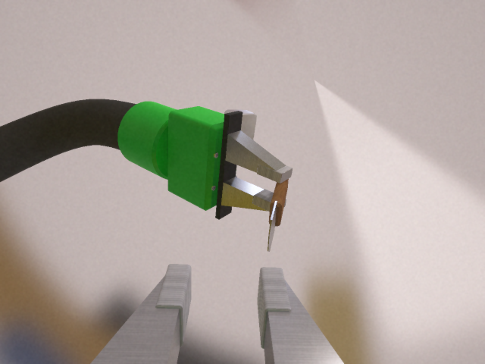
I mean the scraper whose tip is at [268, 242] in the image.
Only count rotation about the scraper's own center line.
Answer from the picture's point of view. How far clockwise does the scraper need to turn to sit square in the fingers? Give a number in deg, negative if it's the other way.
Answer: 5.2
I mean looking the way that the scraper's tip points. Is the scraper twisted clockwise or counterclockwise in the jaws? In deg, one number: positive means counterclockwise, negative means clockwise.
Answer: -5.2
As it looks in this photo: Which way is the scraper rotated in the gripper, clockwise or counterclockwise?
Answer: Counterclockwise
